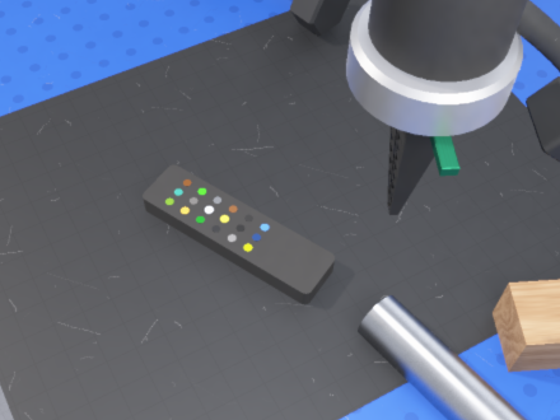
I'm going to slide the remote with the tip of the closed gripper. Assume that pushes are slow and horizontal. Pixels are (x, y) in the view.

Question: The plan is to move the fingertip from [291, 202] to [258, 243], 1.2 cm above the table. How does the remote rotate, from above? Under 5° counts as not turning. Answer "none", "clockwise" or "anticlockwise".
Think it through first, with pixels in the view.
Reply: In the view, it goes mostly down.
The center of mass is at [236, 231].
The push's line passes right of the center of mass.
Pushing down, right of the center of mass, turns it clockwise.
Answer: clockwise
